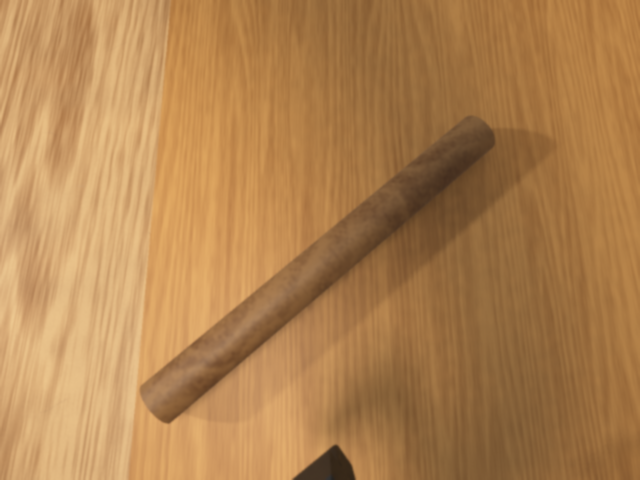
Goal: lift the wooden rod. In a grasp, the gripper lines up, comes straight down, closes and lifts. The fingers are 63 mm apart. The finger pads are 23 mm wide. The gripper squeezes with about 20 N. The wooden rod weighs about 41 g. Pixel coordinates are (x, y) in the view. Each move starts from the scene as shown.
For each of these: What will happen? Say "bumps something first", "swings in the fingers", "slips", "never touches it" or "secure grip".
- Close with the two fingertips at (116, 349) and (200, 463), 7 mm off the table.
secure grip
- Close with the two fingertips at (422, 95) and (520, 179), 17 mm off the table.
slips
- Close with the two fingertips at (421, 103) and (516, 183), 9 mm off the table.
secure grip
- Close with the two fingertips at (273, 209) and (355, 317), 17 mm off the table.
slips
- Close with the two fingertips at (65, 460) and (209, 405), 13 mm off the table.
bumps something first
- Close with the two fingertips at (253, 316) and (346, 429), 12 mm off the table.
bumps something first
